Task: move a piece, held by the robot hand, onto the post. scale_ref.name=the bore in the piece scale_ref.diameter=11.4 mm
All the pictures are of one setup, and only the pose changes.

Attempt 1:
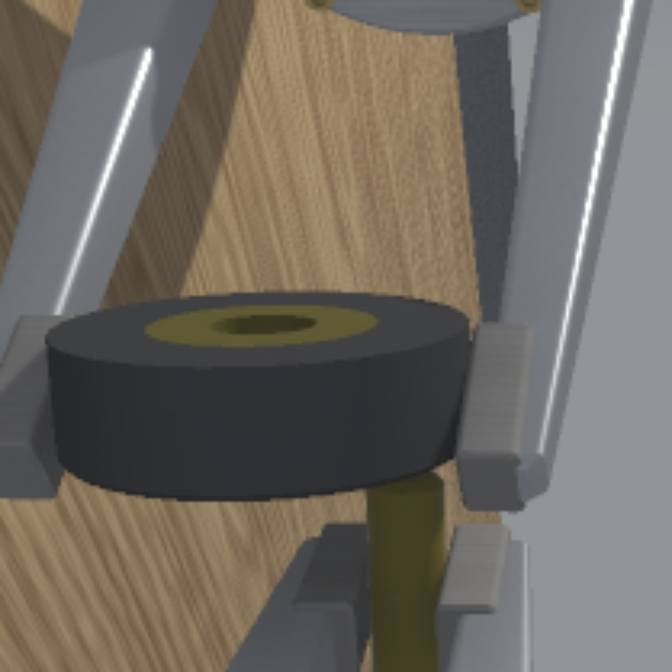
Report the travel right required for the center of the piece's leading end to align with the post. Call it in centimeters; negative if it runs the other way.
+1.43
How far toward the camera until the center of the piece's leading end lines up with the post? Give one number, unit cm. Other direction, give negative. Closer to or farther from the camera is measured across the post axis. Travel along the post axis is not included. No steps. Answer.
-0.07
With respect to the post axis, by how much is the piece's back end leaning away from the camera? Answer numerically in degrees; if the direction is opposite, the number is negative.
+0.2
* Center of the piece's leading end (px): [270, 445]
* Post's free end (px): [404, 473]
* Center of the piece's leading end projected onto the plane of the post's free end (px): [272, 481]

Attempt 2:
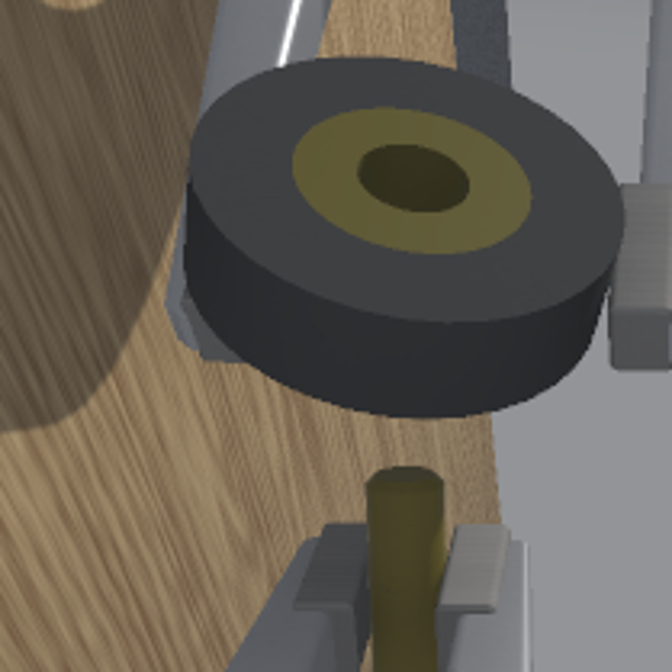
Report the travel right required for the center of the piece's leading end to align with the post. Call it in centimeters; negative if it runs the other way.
+0.04
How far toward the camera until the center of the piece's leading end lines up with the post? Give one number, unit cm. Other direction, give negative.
-0.18
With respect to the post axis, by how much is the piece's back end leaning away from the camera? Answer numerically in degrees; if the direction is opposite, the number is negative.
-30.5
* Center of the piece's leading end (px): [396, 279]
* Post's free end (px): [404, 473]
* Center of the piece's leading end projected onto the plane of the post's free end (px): [401, 478]

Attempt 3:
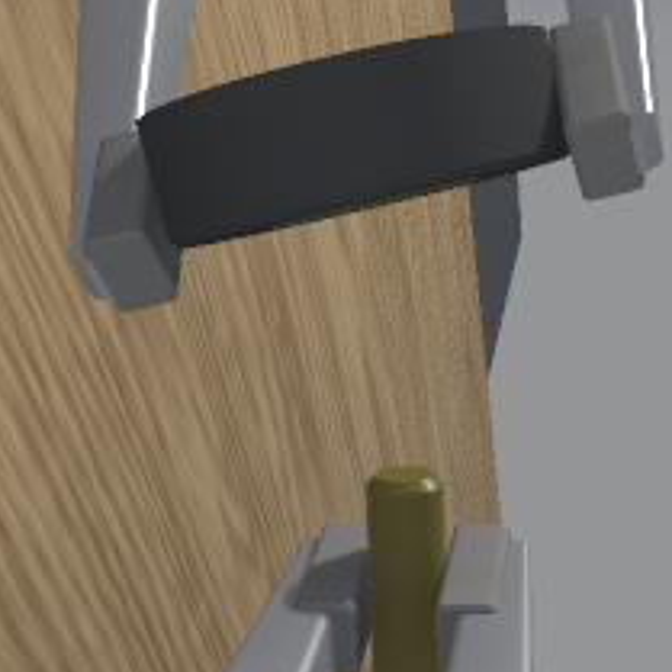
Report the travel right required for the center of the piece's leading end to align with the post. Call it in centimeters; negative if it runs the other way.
+0.22
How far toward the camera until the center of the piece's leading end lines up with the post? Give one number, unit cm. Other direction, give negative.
+0.15
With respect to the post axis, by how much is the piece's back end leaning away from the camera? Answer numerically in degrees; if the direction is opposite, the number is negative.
+7.6
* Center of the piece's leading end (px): [376, 202]
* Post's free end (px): [404, 473]
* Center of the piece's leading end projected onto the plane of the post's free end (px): [385, 471]

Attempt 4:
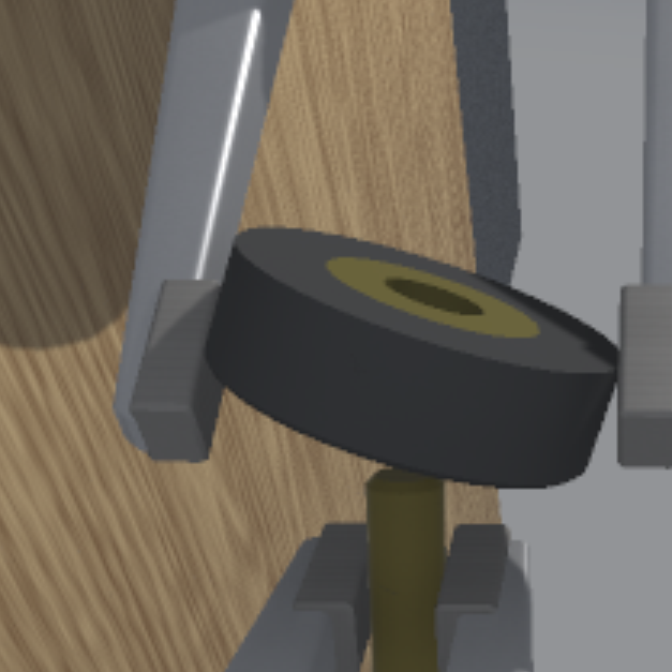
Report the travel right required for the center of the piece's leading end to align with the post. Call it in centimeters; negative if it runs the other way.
+0.04
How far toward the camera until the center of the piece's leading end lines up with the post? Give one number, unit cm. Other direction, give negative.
+0.19
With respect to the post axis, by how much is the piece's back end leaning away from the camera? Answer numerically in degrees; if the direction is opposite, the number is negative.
-2.9
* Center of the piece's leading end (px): [399, 409]
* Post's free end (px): [404, 473]
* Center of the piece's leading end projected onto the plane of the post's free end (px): [400, 469]

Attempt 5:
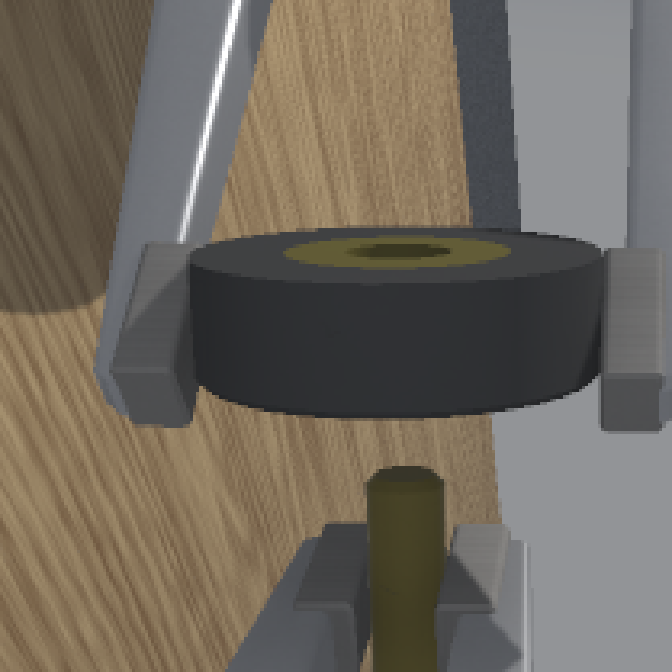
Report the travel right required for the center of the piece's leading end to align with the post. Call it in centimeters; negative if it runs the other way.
0.00
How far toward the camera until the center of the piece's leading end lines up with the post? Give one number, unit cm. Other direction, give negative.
0.00
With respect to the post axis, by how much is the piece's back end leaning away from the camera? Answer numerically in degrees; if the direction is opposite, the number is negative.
0.0
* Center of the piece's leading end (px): [402, 373]
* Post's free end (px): [404, 473]
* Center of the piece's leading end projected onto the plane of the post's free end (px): [404, 473]

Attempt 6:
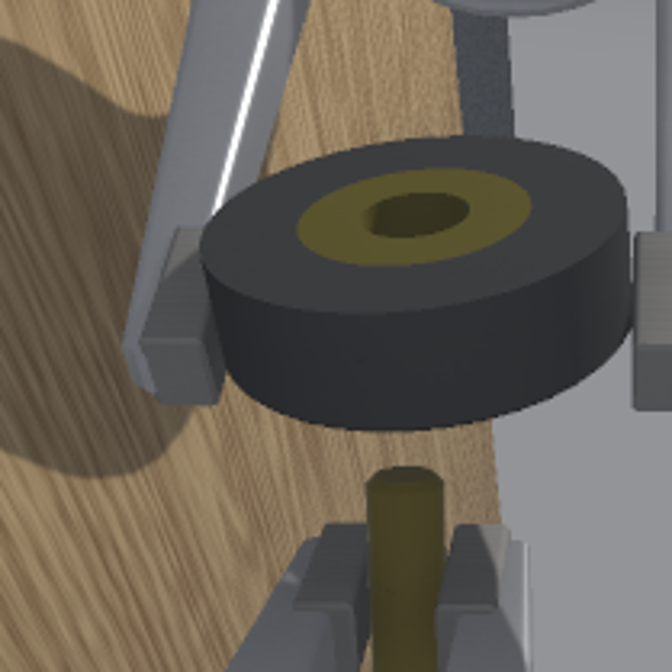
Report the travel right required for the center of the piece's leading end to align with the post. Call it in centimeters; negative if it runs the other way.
-0.33
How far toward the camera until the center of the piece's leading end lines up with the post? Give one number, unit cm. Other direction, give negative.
-0.20
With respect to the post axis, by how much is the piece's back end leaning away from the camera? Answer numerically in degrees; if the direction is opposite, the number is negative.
-16.6
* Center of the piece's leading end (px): [431, 329]
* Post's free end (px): [404, 473]
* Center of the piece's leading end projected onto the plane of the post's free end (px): [434, 478]

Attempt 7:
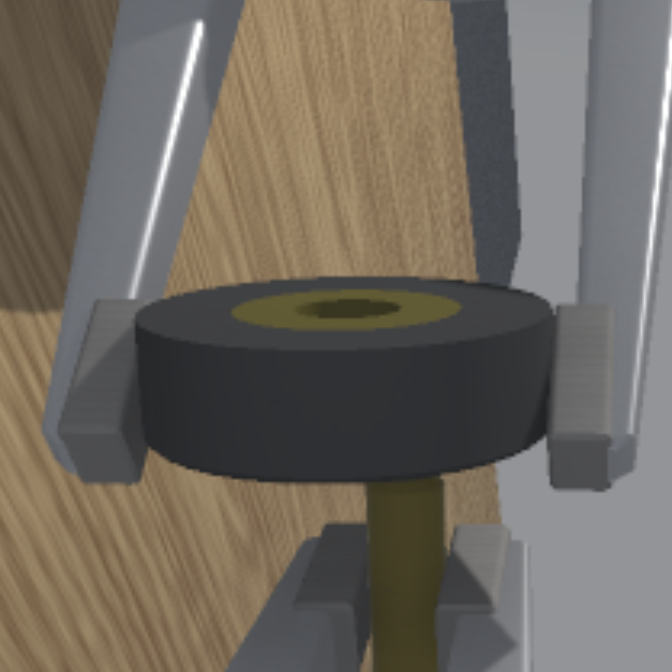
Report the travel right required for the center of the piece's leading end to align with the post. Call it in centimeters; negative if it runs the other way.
+0.55
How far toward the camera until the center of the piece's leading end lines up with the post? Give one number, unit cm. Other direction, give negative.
-0.09
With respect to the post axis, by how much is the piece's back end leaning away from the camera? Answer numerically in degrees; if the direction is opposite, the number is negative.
-0.2
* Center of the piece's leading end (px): [352, 429]
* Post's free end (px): [404, 473]
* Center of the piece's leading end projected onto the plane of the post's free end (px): [354, 478]

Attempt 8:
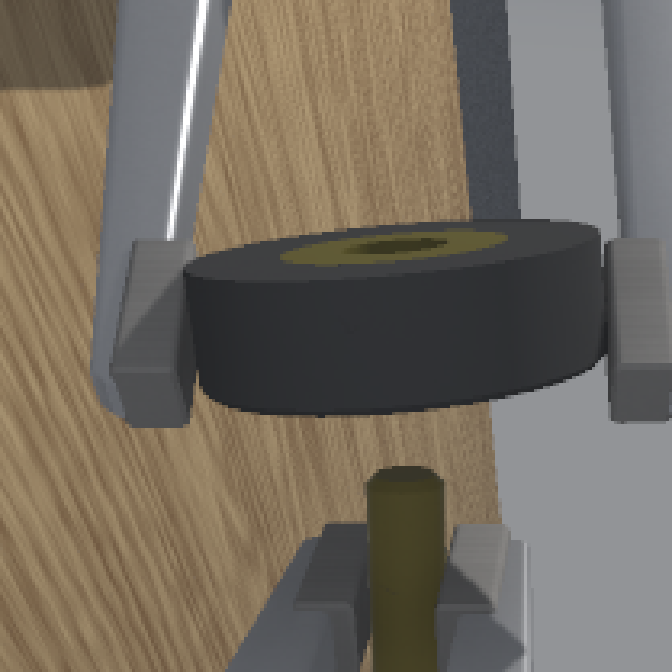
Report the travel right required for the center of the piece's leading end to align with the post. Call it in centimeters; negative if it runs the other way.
-0.06
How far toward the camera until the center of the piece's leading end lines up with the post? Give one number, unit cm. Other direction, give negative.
-0.14
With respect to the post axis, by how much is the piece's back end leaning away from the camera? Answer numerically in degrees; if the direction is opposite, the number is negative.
+0.8
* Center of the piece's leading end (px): [407, 369]
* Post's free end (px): [404, 473]
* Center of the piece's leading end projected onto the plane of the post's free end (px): [410, 477]
